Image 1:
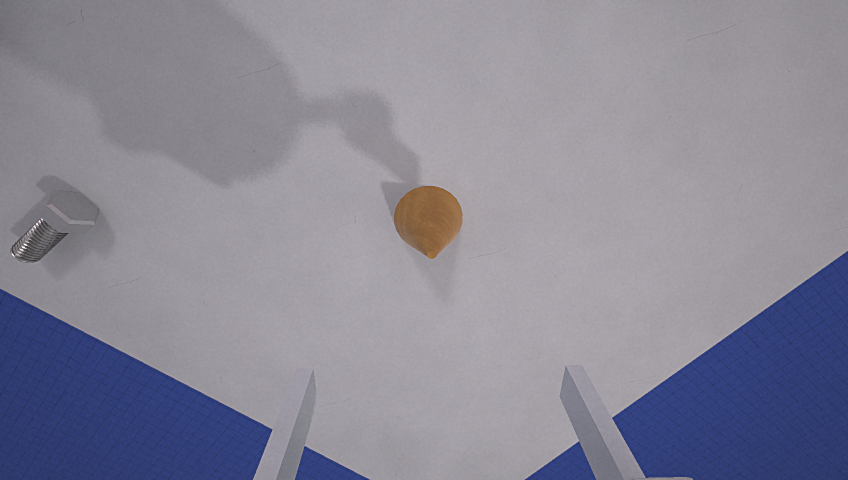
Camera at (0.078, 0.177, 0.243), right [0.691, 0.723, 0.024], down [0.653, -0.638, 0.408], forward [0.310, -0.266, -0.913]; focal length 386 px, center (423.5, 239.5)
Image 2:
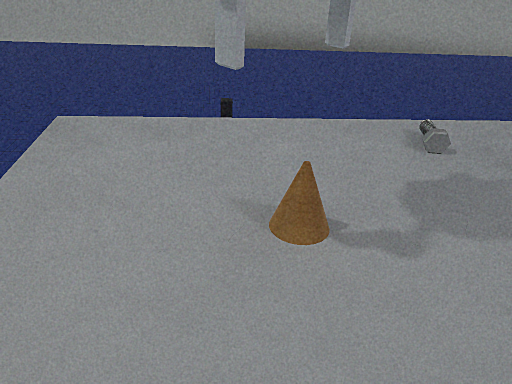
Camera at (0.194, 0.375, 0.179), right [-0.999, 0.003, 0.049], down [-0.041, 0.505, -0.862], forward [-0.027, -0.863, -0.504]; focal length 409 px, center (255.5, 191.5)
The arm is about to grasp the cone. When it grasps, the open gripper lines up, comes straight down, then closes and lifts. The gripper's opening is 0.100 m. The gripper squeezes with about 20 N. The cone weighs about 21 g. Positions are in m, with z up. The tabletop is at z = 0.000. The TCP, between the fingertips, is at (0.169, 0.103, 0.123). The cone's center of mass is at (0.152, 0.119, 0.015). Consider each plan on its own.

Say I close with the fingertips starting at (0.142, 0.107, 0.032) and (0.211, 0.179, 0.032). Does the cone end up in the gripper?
Yes

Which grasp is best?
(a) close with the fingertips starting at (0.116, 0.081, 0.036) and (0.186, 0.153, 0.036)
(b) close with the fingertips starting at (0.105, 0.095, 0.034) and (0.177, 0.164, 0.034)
(a)

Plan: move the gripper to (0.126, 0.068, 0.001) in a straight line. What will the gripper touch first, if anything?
The cone

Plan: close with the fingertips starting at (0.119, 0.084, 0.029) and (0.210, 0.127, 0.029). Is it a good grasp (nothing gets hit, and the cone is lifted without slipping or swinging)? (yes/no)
no

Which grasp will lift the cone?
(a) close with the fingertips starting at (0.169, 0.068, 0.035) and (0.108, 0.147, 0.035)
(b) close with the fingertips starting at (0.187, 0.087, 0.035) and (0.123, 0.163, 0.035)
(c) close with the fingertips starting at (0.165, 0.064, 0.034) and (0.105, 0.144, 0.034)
(b)

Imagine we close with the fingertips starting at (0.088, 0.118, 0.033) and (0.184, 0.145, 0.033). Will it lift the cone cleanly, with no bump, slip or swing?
No

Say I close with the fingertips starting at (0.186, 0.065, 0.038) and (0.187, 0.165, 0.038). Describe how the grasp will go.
The fingers miss it, and close on air.

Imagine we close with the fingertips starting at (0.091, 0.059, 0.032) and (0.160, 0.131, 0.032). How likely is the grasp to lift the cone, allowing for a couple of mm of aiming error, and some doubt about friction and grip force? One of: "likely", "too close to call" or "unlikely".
likely

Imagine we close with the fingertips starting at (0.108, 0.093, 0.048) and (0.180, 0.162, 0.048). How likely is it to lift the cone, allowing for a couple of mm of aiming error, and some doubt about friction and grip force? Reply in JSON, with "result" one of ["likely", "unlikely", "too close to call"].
{"result": "too close to call"}
